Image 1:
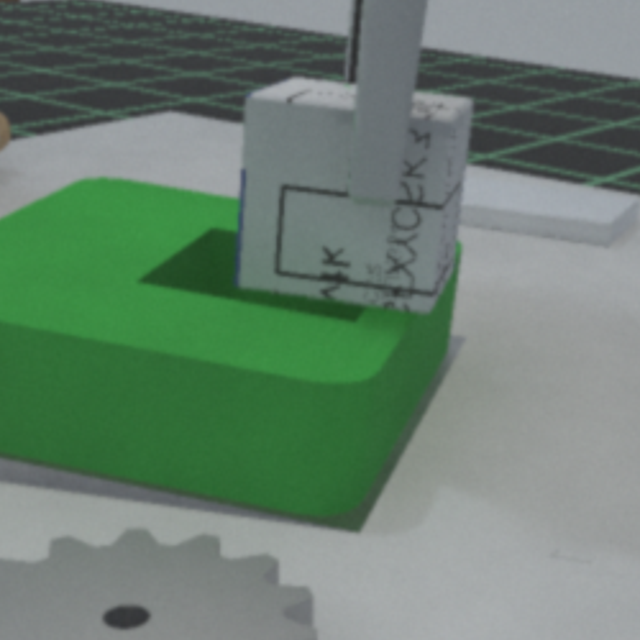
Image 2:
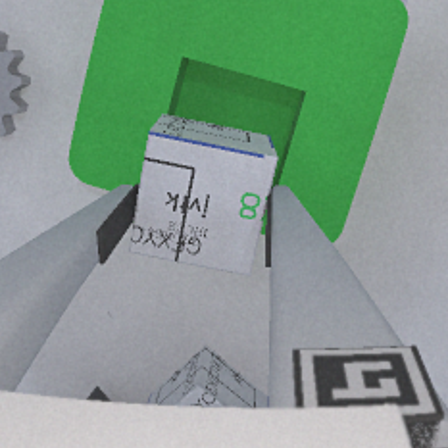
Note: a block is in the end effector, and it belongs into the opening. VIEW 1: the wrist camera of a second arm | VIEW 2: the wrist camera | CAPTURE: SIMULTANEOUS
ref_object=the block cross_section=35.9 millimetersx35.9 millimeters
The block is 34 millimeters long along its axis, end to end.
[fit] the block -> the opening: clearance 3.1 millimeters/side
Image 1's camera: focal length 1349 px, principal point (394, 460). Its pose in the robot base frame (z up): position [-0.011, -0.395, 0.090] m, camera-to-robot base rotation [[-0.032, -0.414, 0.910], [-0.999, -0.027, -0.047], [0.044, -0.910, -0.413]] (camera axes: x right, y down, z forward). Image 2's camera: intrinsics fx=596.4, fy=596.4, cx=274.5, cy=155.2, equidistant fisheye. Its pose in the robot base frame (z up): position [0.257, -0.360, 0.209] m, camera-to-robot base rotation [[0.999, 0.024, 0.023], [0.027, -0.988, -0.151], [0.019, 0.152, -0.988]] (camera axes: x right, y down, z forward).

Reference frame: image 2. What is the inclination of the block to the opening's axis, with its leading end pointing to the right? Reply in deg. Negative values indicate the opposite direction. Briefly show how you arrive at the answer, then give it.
Leading end at (205, 176)
30 mm back along its center line: (201, 202)
If it were straight, that would be at (193, 203)
The difference has a component of 7.7 px to the right
At about 3.47 px/mm, that's 7.7 / 3.47 = 2.2 mm
Its back end leans asin(2.2 / 30) = 4° that way, so its leading end points to the left
Answer: -4
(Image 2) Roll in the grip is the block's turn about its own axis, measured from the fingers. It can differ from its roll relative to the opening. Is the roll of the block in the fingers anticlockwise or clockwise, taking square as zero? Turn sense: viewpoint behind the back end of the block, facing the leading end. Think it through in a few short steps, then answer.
Across its leading end, its midline runs from (155, 166) to (256, 186)
Square in the fingers, that would run from (154, 177) to (257, 175)
So it's rolled about 13° clockwise
Answer: clockwise
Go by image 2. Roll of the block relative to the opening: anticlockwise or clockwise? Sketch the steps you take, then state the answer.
Across its leading end, its midline runs from (155, 166) to (256, 186)
Matched to the opening, that would run from (155, 163) to (255, 189)
So it's rolled about 3° anticlockwise
Answer: anticlockwise
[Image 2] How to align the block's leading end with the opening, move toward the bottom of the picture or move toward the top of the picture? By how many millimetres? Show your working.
Leading end at (205, 176), opening at (227, 134)
Gap along the axis ≈ 1.8 mm
Pushed straight in, it lands at (206, 175)
Its miss has a component of 40.4 px toward the bottom of the picture
Scale that way ≈ 2.93 px/mm
Offset = 40.4 / 2.93 = 13.8 mm
Answer: up, 13.8 mm
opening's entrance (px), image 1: (277, 270)
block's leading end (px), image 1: (349, 280)
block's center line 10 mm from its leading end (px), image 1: (354, 228)
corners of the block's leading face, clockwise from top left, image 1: (238, 288), (282, 250), (449, 273), (426, 314)
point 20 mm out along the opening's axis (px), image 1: (285, 169)
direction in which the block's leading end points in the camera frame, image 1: [-0.10, 0.93, 0.36]
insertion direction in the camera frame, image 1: [-0.11, 0.90, 0.42]
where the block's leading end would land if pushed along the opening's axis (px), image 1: (348, 289)
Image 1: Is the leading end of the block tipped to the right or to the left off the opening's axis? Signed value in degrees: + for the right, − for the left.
1
